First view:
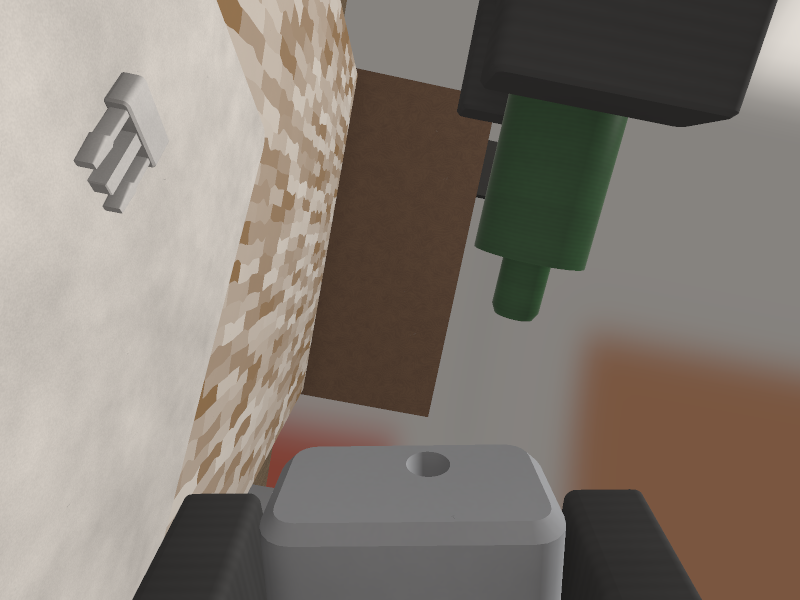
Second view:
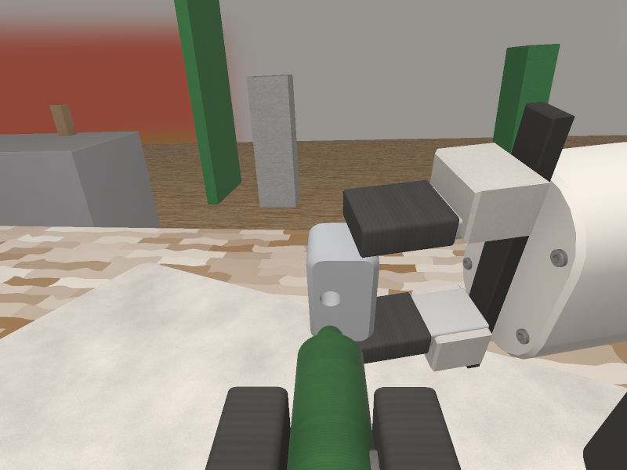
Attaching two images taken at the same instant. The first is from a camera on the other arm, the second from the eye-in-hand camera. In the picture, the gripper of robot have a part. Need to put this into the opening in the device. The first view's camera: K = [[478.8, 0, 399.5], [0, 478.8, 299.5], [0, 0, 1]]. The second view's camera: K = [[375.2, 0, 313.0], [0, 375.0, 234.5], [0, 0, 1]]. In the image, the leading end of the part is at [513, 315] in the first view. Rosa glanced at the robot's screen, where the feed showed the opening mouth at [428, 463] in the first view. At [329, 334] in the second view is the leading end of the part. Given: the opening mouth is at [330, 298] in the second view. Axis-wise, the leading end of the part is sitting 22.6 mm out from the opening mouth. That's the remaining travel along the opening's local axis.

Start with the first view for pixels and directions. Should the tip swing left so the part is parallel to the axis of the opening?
No
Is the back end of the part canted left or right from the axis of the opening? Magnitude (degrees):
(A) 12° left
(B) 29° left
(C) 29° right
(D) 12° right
D
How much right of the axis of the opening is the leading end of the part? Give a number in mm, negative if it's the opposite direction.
+12
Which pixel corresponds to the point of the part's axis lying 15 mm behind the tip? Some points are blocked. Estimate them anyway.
[541, 204]
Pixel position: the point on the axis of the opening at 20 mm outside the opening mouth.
[427, 334]
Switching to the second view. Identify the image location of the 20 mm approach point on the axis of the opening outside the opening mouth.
[330, 354]
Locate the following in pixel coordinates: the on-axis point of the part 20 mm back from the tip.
[330, 403]
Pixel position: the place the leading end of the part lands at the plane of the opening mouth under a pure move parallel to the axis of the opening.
[329, 270]
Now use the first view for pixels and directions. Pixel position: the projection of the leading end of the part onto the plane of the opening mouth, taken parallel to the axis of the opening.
[507, 462]
